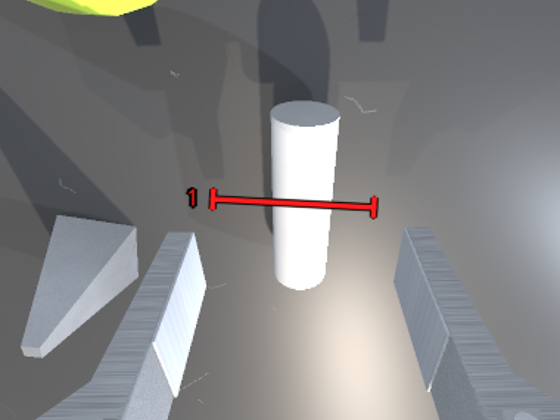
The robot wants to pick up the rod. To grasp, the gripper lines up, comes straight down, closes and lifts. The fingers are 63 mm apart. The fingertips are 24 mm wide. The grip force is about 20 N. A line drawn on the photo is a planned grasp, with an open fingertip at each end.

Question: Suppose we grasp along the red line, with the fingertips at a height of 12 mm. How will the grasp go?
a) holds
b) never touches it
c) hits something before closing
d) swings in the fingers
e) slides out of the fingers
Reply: a
